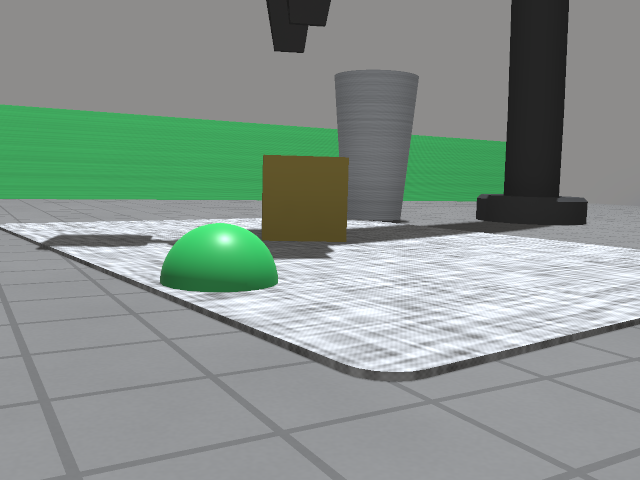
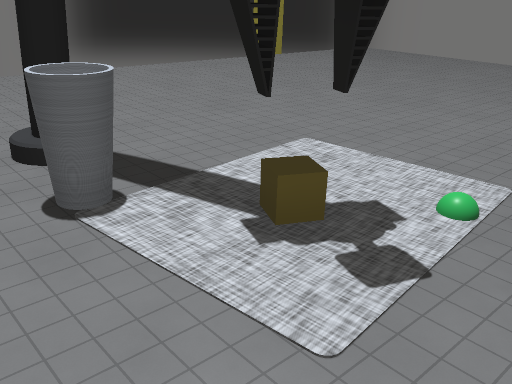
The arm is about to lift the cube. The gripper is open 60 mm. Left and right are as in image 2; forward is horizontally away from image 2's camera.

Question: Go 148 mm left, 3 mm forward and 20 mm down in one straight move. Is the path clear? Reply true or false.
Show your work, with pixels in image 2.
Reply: Path of the gripper's tip: [303, 92] to [106, 113]
Height above the table: 99 mm to 79 mm
After 114 mm, a finger hits the cup at [91, 73].
Answer: false
